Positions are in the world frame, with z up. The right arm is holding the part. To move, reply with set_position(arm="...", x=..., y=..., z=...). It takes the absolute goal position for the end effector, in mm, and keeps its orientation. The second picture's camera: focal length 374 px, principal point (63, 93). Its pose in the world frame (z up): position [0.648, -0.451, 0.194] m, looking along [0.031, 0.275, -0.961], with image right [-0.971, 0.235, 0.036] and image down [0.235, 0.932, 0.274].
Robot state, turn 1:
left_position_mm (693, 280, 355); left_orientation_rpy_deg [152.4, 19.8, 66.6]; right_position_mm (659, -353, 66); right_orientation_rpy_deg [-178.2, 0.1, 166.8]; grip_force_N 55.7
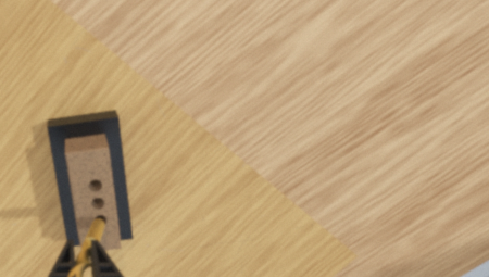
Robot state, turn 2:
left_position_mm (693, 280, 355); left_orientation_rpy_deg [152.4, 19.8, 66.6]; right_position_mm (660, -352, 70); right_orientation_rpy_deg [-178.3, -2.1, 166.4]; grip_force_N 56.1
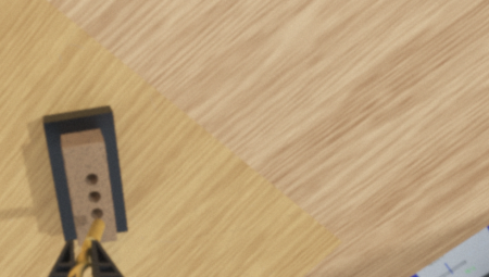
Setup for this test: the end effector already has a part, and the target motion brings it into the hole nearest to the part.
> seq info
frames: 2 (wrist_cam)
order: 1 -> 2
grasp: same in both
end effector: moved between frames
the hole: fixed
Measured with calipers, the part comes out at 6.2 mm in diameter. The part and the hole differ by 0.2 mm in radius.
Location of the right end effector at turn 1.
(659, -353, 66)
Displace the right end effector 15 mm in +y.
set_position(arm="right", x=660, y=-337, z=70)
